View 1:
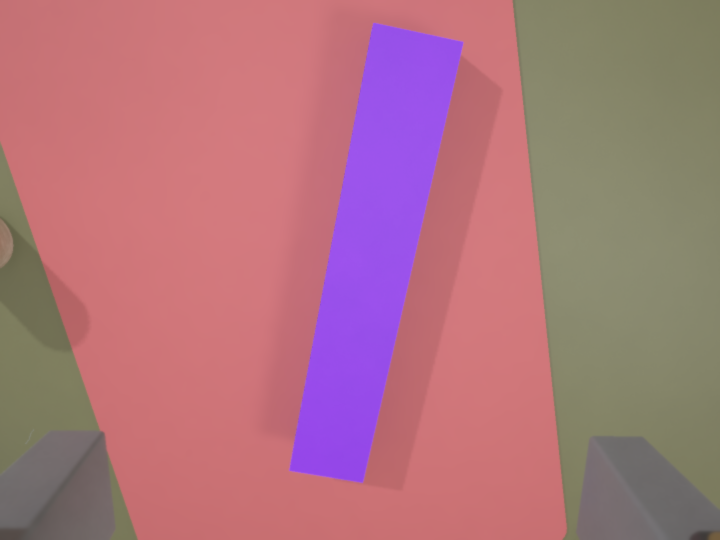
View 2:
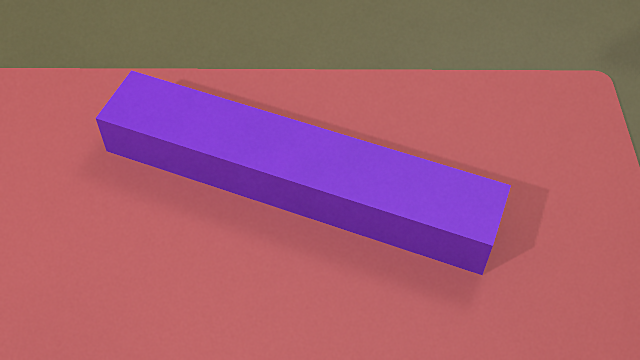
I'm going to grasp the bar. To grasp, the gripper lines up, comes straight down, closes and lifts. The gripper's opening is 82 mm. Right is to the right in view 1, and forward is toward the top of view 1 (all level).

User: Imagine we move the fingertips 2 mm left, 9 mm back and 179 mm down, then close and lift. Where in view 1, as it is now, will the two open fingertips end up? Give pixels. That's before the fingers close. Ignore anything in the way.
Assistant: [259, 263] and [433, 265]

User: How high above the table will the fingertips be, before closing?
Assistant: 5 mm

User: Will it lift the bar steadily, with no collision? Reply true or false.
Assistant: true
